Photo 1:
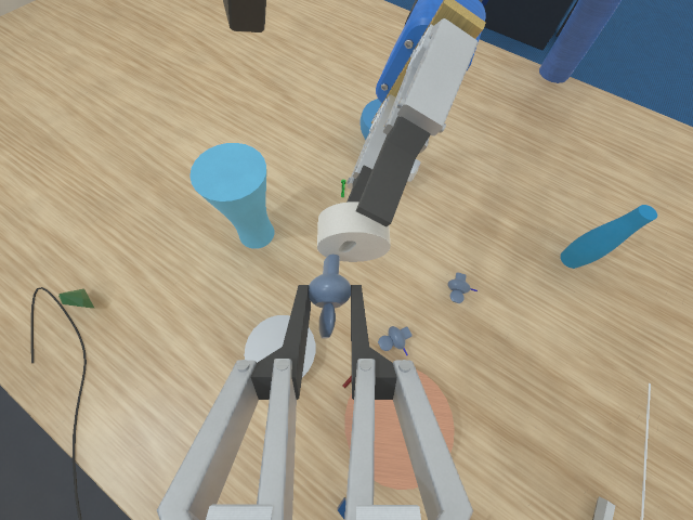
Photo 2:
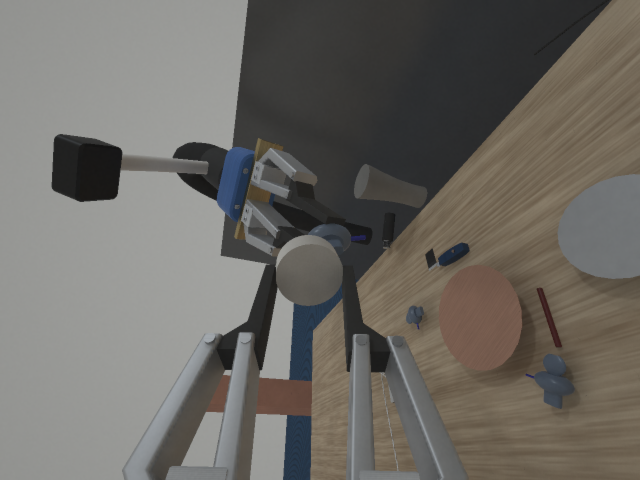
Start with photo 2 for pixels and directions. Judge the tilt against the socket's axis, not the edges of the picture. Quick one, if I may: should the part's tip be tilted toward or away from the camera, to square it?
Toward
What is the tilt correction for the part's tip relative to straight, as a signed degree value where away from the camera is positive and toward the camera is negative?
-2°
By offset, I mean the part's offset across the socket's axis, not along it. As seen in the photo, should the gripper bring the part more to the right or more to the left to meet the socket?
It should bring it more to the left.
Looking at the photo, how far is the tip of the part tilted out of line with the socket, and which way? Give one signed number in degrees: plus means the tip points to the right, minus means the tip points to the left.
-3°
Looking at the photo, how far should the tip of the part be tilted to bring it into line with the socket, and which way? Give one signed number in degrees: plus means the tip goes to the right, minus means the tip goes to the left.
3°
